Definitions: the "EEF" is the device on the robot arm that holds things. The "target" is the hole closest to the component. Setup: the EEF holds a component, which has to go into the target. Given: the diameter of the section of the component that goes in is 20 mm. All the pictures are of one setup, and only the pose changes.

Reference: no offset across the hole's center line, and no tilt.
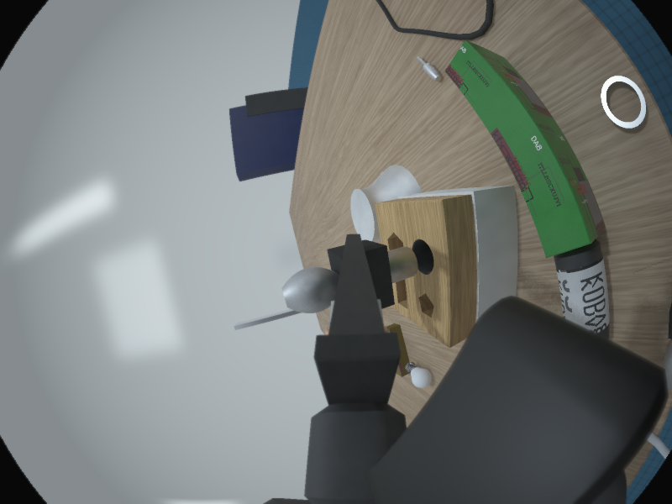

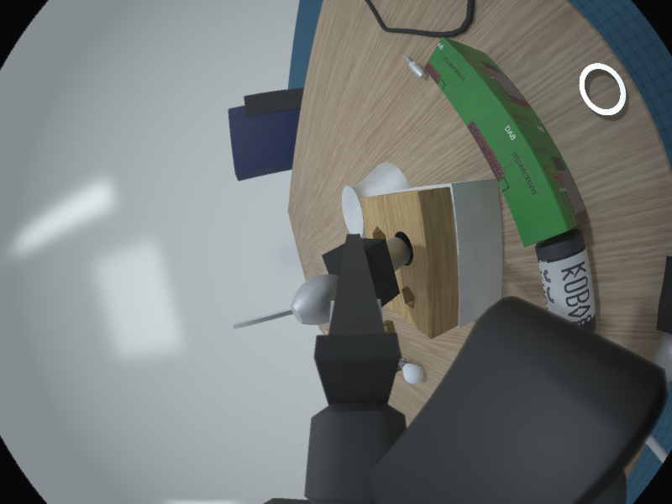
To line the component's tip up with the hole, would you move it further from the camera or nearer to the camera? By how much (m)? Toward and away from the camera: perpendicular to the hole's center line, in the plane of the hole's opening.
0.0001 m nearer
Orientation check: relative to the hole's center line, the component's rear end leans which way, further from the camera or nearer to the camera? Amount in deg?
14° nearer
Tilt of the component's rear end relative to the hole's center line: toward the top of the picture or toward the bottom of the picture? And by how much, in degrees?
13° down
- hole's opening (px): (402, 248)

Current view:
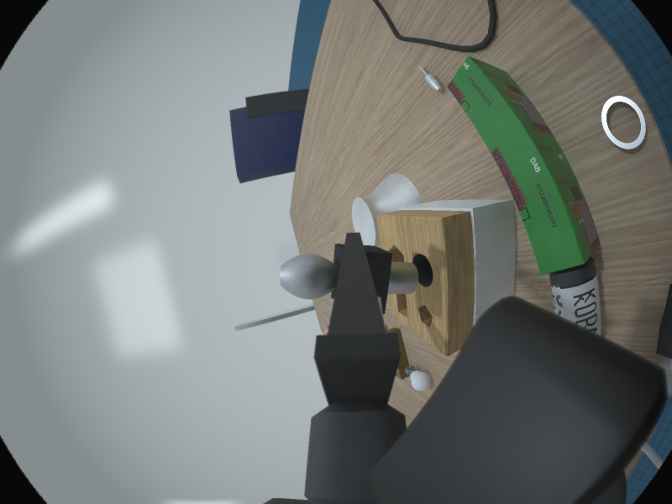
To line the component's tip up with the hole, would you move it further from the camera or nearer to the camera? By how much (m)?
0.0064 m further
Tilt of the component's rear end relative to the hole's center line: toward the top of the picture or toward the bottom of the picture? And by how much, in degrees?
17° up
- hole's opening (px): (422, 270)

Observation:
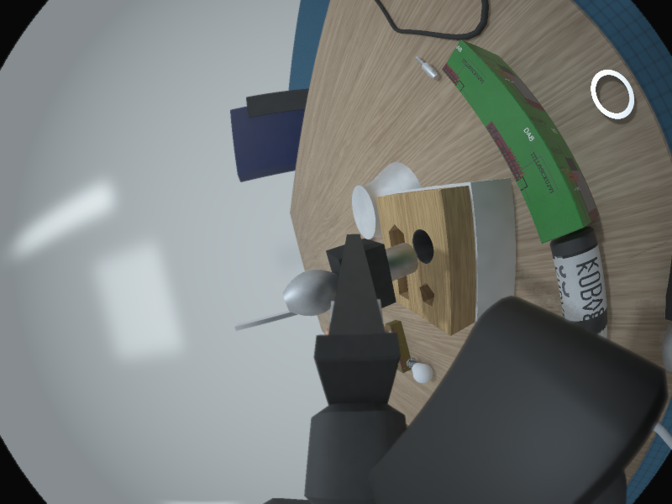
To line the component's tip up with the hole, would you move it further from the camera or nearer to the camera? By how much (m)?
0.0051 m further
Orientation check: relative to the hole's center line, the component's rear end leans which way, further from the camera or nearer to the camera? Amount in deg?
2° further
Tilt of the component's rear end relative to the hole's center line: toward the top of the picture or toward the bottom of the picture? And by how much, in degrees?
4° down
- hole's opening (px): (422, 246)

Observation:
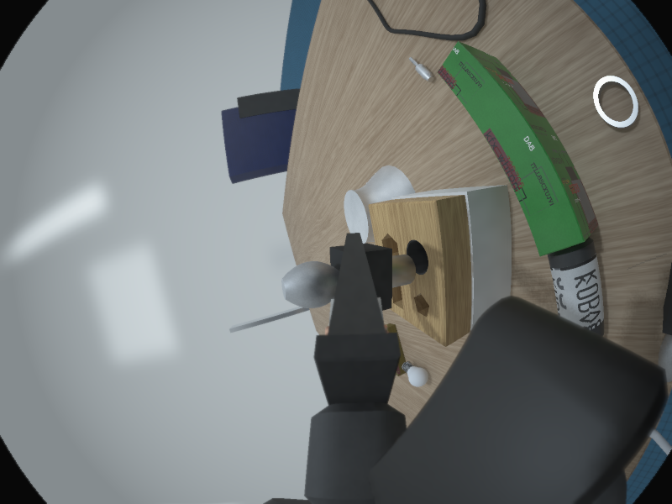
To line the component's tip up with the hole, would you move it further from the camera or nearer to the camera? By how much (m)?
0.0031 m nearer
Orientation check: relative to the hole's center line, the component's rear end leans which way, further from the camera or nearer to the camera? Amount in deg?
7° nearer
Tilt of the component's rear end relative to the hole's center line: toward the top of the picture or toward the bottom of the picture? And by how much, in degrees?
8° up
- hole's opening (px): (416, 257)
